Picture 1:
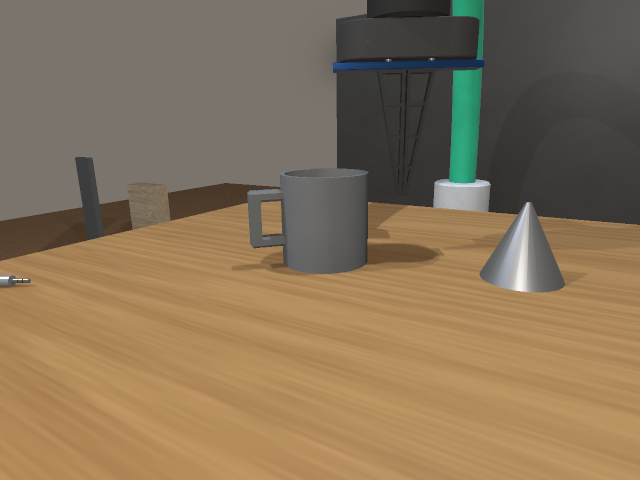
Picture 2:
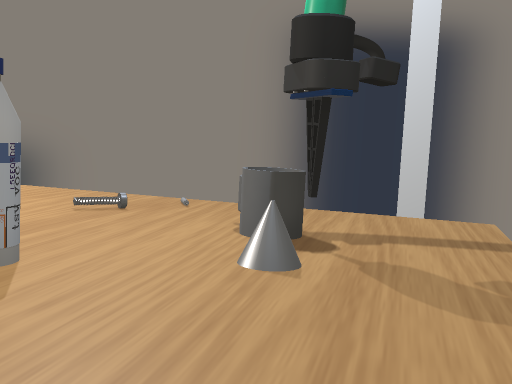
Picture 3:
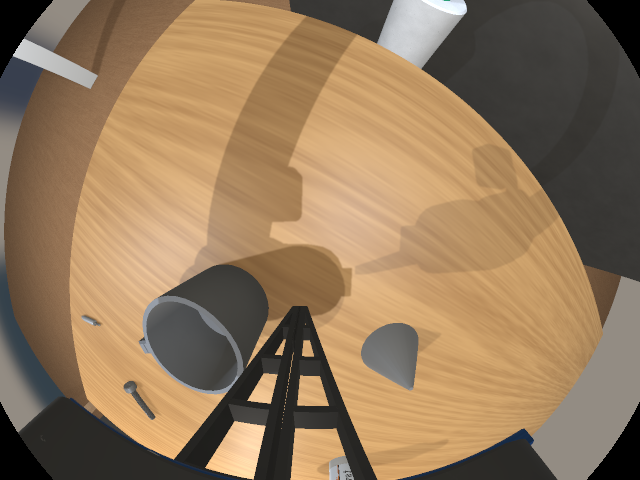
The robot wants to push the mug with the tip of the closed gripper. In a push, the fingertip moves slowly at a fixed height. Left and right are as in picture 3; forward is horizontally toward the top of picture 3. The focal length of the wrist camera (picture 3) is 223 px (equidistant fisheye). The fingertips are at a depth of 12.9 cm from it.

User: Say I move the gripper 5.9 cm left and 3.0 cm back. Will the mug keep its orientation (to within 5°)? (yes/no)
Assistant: no

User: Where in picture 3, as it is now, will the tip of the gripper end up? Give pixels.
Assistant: [218, 343]

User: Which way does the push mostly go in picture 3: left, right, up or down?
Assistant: left

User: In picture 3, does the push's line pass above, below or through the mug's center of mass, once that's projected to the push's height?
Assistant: Below it

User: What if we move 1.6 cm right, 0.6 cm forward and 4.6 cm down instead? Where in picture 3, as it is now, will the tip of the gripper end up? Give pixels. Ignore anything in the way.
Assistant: [324, 279]

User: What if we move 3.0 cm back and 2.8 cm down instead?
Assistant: [304, 329]
